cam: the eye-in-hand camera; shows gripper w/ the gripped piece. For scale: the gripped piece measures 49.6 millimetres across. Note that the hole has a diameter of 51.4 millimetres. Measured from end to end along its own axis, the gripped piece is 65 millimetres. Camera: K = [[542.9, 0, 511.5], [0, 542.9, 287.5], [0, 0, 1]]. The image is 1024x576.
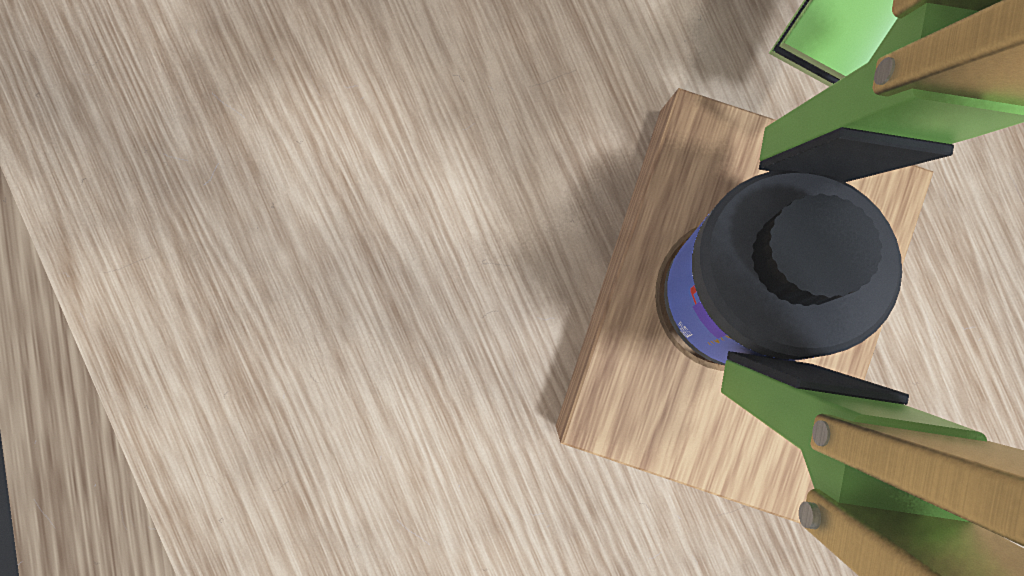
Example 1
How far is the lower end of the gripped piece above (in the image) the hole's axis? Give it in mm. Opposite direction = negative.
-0.5
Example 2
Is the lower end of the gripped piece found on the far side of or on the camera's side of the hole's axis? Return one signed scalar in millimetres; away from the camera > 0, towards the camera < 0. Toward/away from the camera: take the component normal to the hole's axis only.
-1.5
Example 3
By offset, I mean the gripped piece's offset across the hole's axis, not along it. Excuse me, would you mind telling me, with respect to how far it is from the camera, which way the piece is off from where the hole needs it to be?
Too near the camera
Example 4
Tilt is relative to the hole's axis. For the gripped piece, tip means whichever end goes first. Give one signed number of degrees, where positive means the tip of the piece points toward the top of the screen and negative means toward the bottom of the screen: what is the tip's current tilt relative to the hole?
-11
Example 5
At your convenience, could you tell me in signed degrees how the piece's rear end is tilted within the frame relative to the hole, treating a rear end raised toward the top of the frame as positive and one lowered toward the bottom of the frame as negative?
+11°
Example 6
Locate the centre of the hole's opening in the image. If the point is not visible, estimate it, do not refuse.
(732, 294)
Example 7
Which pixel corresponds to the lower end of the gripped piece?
(735, 296)
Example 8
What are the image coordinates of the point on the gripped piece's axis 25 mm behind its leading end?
(762, 281)
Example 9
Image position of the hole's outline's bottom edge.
(730, 365)
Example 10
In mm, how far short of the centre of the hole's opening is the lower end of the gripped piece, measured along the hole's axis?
7.0 mm
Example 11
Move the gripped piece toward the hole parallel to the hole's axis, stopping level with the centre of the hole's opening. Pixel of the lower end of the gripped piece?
(727, 296)
